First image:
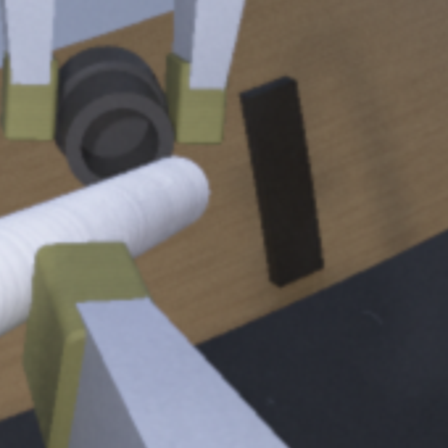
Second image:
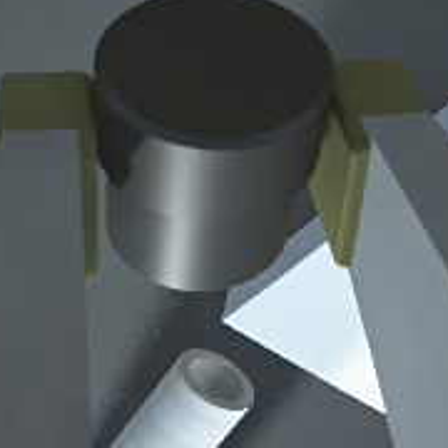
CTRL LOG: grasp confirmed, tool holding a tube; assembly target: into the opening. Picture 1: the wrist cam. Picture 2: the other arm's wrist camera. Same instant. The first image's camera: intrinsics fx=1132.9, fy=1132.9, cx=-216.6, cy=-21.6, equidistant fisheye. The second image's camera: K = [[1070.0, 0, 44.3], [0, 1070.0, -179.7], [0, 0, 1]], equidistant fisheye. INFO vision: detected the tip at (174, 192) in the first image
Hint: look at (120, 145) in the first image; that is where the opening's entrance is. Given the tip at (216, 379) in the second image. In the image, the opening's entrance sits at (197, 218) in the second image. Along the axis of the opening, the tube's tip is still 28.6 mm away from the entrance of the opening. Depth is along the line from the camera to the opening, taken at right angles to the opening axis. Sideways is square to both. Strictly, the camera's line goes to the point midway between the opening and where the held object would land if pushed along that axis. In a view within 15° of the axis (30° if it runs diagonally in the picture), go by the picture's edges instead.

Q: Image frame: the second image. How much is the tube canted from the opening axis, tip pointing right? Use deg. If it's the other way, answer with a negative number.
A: +23
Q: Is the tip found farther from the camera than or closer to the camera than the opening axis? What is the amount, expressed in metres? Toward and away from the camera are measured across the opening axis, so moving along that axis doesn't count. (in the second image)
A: 0.0029 m closer
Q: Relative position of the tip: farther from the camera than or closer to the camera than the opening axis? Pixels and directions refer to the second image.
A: closer
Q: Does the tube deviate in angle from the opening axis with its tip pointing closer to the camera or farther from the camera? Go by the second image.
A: farther
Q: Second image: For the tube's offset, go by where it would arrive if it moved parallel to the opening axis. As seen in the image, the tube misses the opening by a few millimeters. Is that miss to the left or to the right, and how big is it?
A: To the right, 5.1 mm
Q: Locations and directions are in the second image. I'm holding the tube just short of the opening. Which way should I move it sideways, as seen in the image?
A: Left.
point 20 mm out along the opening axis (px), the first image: (137, 191)
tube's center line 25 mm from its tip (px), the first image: (127, 215)
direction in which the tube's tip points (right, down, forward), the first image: [0.57, 0.04, 0.82]
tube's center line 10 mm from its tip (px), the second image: (177, 429)
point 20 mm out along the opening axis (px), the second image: (185, 319)
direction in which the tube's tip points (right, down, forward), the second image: [0.45, -0.87, -0.20]
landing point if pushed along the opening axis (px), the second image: (241, 243)
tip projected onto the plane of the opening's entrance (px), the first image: (145, 125)
